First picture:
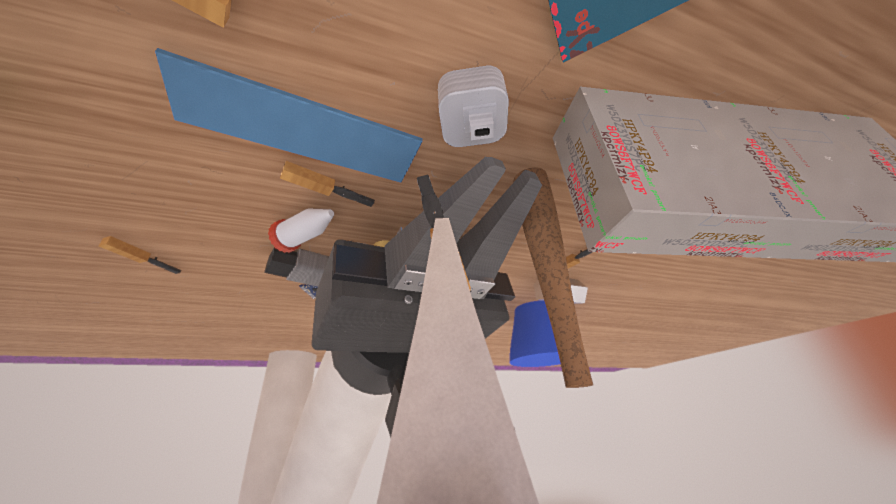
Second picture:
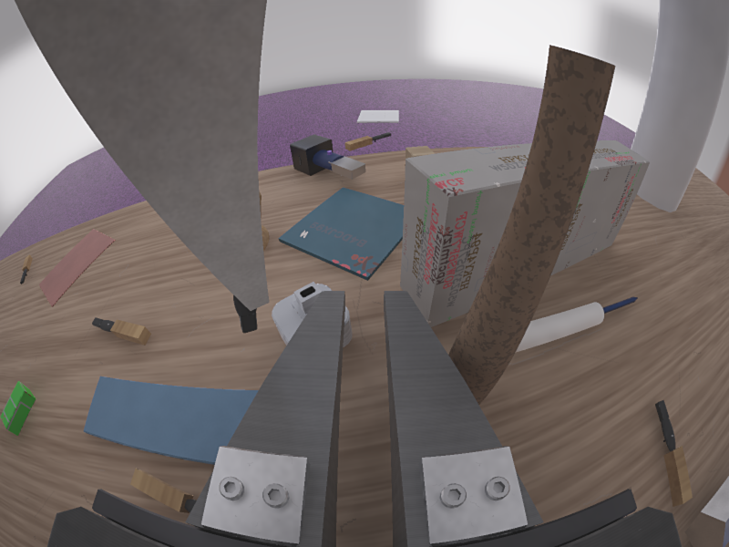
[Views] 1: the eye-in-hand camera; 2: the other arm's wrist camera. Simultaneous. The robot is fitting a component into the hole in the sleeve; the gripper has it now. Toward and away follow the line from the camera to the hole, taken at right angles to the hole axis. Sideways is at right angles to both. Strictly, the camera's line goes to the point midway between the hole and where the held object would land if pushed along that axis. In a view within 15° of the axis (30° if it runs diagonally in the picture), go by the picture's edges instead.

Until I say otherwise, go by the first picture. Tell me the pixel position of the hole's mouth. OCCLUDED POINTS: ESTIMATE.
[482, 132]

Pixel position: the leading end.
[422, 177]

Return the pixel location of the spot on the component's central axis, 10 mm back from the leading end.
[429, 197]

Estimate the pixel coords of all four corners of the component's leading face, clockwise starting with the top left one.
[416, 177], [428, 174], [428, 178], [416, 181]

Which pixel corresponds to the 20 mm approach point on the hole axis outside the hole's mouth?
[488, 170]

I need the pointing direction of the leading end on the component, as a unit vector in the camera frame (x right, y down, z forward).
[-0.28, -0.89, 0.36]

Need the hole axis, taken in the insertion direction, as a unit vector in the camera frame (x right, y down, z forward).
[-0.04, -0.86, 0.51]

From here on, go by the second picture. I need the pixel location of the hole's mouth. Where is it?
[307, 291]

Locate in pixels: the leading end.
[249, 328]

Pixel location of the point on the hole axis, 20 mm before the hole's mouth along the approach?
[297, 252]

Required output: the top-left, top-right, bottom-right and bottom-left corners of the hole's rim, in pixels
[299, 292], [311, 286], [315, 291], [303, 297]

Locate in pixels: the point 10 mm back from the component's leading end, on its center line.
[247, 310]

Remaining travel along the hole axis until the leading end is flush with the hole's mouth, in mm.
9.9 mm

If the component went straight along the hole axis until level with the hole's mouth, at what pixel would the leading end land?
[258, 344]

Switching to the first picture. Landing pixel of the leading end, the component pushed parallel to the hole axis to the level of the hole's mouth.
[422, 160]

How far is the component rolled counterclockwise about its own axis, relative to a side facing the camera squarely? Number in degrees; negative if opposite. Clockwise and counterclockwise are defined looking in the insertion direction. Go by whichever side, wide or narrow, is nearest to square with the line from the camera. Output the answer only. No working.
-7

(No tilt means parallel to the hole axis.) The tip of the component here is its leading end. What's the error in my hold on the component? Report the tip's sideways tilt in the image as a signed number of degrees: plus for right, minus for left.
-13°

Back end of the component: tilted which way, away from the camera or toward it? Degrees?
Away from the camera, 9°

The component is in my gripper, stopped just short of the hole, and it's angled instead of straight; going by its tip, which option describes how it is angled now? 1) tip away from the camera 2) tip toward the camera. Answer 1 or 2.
2

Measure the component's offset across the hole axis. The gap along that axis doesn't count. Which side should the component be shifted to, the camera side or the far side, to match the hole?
The camera side, 11.6 mm.

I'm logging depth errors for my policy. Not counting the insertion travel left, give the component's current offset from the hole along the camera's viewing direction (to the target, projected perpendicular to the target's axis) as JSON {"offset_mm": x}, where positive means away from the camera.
{"offset_mm": 11.6}

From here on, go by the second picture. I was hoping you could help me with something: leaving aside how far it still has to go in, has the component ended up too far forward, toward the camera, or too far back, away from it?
forward

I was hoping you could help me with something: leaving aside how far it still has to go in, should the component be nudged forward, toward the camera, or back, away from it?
back

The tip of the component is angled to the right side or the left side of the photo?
It is angled to the left side.

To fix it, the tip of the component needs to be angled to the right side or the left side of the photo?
It needs to be angled to the right side.
